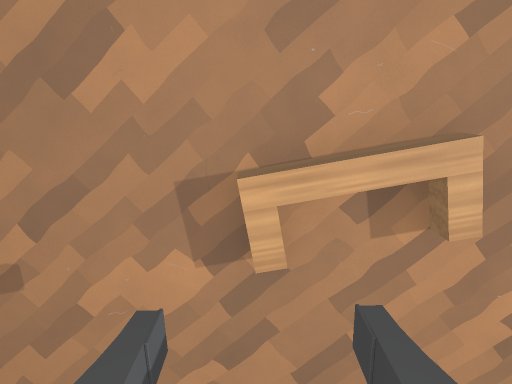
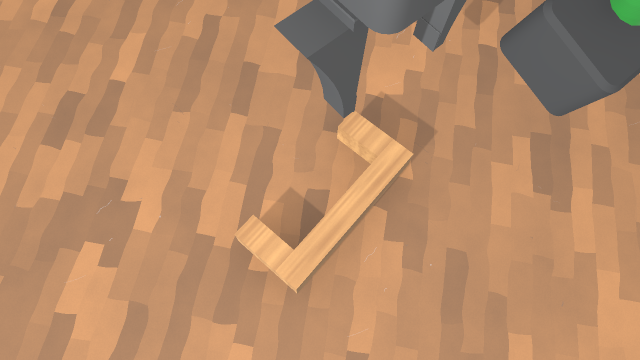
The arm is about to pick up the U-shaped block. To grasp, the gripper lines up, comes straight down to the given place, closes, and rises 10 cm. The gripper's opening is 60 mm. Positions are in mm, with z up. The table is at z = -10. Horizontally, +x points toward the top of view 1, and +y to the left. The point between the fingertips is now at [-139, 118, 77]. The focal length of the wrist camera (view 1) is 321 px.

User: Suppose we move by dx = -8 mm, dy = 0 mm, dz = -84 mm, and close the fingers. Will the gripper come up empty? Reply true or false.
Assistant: false

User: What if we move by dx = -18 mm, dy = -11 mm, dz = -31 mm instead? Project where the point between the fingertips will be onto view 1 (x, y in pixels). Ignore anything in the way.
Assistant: [283, 313]

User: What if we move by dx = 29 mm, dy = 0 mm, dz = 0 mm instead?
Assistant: [259, 242]

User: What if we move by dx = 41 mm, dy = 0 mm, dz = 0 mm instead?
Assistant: [260, 205]

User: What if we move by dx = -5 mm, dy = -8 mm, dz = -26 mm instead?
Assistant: [278, 294]

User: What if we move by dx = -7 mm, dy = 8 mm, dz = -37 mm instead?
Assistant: [240, 284]

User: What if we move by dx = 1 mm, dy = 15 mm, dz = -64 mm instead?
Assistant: [228, 242]

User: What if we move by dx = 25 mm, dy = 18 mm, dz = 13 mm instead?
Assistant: [190, 280]
